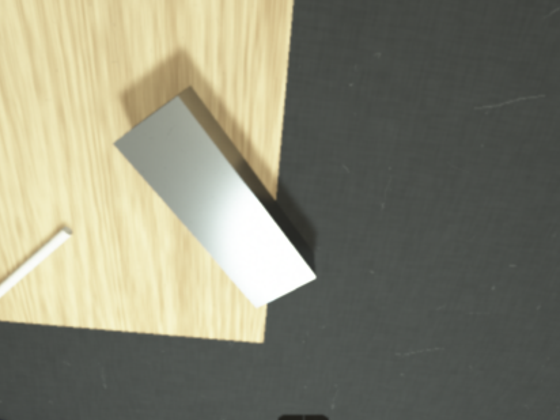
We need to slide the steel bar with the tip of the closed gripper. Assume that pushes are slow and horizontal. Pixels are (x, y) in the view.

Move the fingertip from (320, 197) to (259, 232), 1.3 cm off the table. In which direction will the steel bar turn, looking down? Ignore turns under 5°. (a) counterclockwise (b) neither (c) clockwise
c
